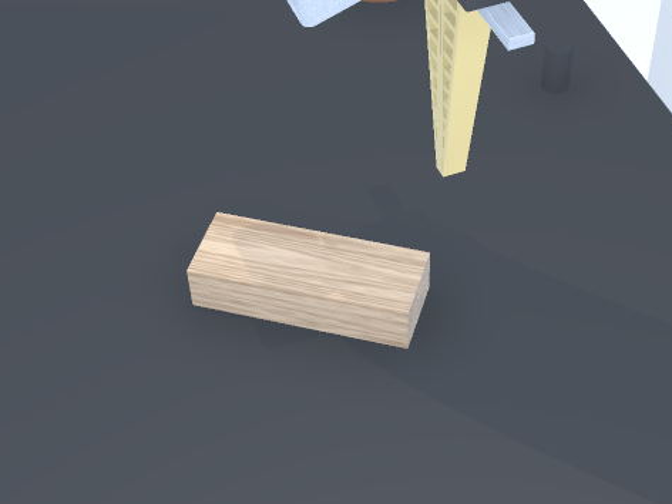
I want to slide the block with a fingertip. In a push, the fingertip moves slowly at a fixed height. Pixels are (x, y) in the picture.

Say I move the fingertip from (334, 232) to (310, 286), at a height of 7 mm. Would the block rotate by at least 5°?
No
